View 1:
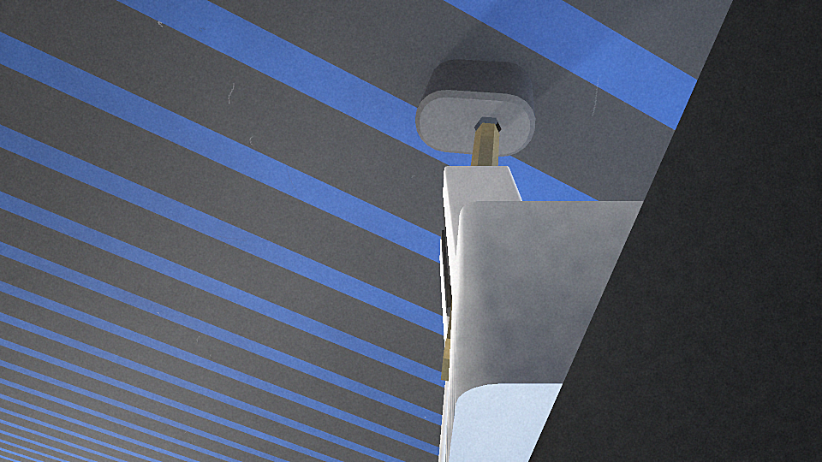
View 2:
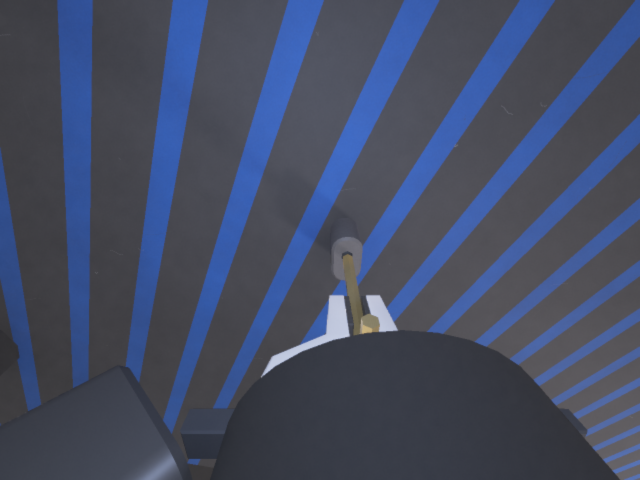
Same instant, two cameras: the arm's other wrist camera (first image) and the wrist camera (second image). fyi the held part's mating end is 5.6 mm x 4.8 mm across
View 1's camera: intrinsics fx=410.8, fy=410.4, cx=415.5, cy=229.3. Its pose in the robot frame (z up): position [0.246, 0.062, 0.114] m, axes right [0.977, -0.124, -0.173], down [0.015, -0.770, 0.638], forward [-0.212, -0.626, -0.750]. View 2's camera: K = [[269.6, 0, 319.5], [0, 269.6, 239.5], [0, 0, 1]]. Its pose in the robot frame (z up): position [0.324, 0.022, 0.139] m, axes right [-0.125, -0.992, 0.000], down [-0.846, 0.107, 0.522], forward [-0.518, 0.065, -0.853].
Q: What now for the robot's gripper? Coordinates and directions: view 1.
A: It's lined up and straight, so slide it straight in.
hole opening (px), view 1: (487, 128)
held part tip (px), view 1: (487, 132)
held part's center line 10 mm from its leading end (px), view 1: (485, 153)
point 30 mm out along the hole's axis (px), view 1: (480, 202)
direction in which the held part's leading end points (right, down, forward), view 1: [0.17, -0.64, 0.75]
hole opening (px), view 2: (347, 256)
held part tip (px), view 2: (347, 258)
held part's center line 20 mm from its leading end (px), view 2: (351, 283)
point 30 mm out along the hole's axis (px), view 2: (353, 296)
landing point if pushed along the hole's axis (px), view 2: (347, 256)
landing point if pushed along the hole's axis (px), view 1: (487, 128)
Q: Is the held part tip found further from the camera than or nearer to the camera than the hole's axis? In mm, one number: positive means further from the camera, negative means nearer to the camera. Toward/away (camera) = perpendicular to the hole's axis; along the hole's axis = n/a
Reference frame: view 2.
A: 0.0
